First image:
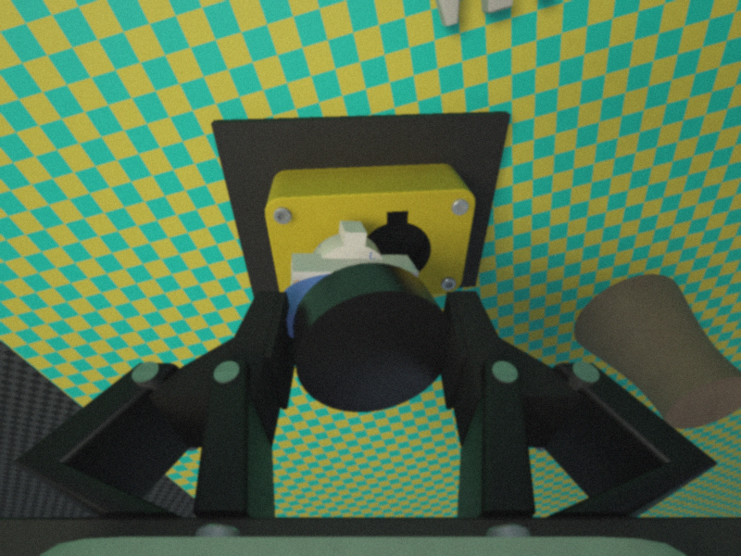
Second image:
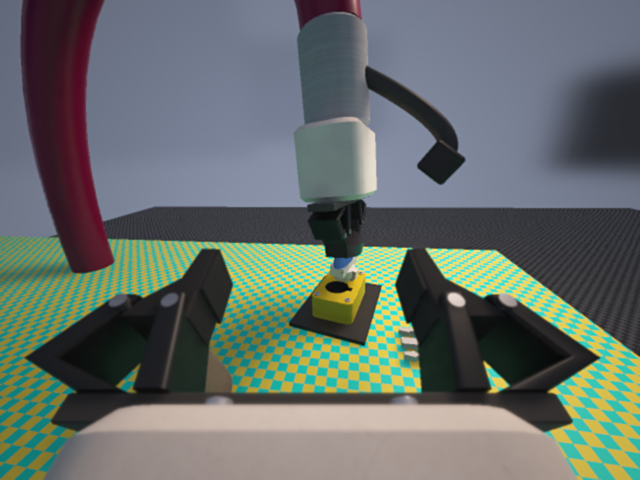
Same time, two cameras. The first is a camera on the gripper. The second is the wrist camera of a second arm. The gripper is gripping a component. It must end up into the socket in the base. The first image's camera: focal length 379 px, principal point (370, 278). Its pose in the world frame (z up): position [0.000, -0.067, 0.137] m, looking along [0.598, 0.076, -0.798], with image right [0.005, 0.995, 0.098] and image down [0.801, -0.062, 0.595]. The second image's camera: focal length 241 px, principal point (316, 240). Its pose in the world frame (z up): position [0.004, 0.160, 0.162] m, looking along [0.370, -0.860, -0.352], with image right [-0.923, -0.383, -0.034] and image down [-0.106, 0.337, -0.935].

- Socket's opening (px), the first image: (395, 253)
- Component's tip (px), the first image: (343, 260)
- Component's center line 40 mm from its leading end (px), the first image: (368, 332)
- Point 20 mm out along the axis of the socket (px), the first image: (405, 289)
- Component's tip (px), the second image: (342, 276)
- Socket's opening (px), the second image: (336, 286)
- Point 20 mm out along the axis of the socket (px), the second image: (336, 269)
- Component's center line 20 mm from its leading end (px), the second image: (344, 261)
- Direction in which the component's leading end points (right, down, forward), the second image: [-0.03, 0.87, 0.49]
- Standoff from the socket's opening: 0.003 m
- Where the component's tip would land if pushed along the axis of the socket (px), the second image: (342, 278)
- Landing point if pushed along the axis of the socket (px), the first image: (343, 255)

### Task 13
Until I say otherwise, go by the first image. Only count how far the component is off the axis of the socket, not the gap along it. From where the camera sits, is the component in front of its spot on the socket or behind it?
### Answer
in front

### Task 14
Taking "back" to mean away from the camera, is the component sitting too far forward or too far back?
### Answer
too far forward

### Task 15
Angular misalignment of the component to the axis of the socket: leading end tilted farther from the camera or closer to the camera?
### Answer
Farther

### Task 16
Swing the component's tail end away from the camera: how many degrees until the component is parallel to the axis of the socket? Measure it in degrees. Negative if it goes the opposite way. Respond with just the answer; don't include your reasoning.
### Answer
6

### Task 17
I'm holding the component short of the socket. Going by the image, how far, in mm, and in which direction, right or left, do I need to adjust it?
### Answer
18 mm, right

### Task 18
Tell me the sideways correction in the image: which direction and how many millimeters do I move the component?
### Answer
Right, 18 mm

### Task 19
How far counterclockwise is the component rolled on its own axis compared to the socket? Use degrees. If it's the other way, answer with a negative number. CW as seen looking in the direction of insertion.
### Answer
-8

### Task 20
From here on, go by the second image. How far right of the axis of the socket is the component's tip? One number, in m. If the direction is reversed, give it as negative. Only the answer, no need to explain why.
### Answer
0.006
